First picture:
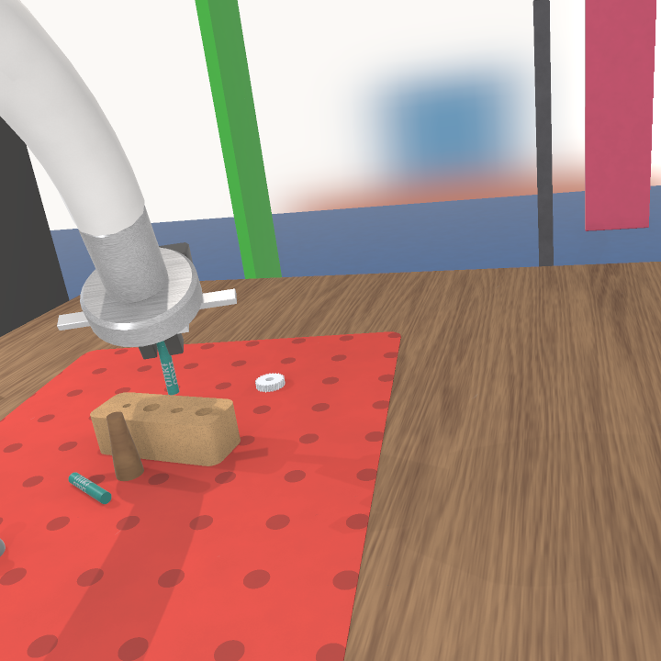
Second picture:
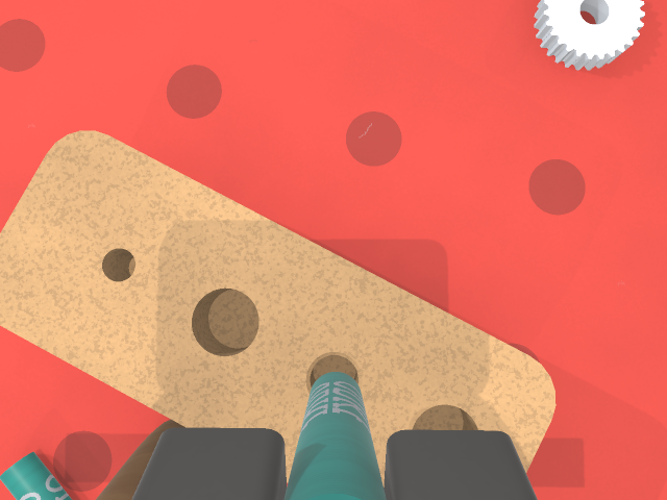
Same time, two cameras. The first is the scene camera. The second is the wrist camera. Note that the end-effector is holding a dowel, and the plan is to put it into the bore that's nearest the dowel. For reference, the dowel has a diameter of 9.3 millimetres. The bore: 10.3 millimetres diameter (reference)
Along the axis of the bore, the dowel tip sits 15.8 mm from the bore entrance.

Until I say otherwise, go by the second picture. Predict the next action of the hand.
It's lined up and straight, so slide it straight in.
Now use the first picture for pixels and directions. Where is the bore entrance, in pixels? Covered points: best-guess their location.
(177, 409)
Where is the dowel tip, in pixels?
(173, 392)
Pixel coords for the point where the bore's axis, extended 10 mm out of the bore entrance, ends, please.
(174, 398)
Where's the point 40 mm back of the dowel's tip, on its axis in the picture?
(163, 347)
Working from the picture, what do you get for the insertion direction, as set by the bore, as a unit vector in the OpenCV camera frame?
[0.13, 0.93, 0.35]
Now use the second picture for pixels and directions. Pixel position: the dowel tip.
(335, 398)
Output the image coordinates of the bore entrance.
(334, 380)
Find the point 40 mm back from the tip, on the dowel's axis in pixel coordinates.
(335, 494)
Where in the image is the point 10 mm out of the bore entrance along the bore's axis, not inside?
(333, 390)
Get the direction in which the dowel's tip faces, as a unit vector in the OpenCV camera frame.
[0.00, 0.08, 1.00]
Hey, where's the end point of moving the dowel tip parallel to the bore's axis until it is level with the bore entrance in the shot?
(335, 381)
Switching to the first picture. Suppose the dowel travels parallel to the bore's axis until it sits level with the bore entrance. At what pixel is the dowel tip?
(177, 409)
